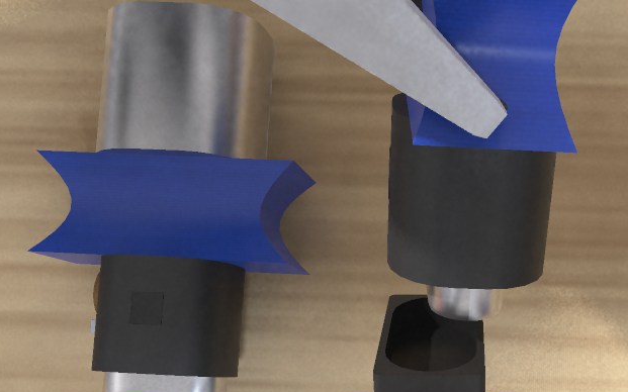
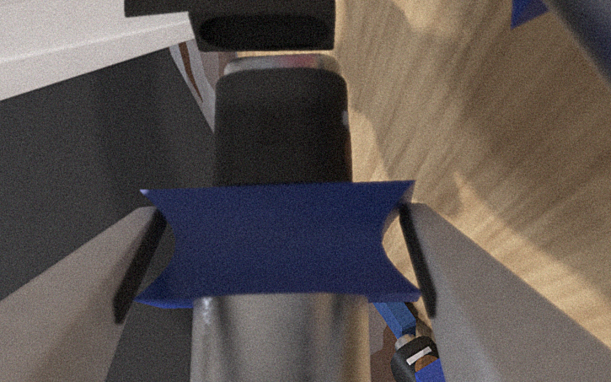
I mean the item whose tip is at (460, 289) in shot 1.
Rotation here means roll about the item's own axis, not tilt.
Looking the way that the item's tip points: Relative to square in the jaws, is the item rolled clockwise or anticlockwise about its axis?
anticlockwise

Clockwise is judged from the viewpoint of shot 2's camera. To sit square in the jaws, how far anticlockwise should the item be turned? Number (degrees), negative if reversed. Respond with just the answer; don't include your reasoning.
-5.2

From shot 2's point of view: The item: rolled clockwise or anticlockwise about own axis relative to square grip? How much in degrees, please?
anticlockwise, 5.2°
